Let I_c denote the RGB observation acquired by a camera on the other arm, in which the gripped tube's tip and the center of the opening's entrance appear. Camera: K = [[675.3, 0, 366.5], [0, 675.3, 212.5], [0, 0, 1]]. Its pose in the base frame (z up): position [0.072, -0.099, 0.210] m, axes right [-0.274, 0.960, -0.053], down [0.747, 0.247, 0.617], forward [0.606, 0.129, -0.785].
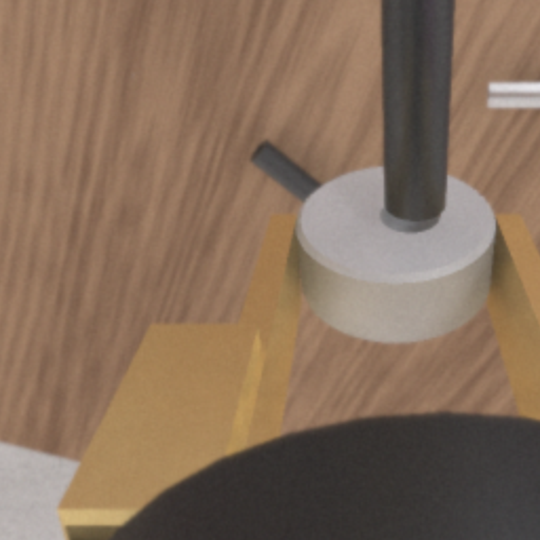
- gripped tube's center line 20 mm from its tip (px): [416, 103]
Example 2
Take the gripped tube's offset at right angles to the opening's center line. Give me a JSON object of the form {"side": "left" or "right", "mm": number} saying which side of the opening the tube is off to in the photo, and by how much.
{"side": "right", "mm": 0.9}
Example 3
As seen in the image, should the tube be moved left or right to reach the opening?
Left
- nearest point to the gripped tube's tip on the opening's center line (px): [410, 178]
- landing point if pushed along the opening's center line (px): [414, 240]
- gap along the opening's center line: 8.6 mm
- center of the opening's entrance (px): [410, 215]
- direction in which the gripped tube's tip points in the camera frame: [0.03, 0.82, 0.57]
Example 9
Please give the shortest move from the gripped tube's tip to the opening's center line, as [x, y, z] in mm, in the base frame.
[0.8, -0.6, -8.6]
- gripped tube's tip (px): [414, 203]
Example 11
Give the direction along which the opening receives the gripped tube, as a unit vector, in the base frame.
[0.95, 0.30, 0.06]
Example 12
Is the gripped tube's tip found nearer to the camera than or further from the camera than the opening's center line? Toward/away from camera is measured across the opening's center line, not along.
nearer
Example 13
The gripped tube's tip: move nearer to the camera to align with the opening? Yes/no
no
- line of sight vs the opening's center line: 55°
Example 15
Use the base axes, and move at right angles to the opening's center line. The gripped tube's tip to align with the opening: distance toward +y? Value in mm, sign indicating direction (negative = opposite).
-0.6
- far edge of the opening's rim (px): [410, 198]
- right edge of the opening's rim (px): [440, 215]
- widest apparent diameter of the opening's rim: 61 px
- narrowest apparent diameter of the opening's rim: 34 px
